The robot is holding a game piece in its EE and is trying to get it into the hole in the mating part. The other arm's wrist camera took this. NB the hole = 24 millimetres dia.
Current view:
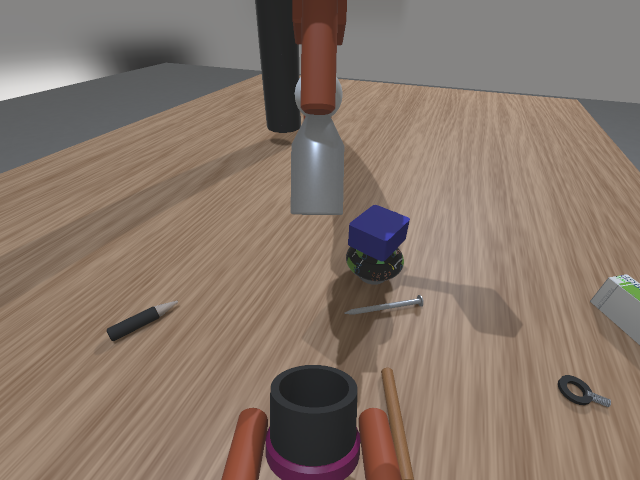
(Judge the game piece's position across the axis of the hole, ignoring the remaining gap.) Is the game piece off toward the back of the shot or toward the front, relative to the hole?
Toward the back
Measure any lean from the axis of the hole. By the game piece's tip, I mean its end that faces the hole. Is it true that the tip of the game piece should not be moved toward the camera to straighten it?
Yes
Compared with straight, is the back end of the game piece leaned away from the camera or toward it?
Away from the camera
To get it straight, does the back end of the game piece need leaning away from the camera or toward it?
Toward the camera
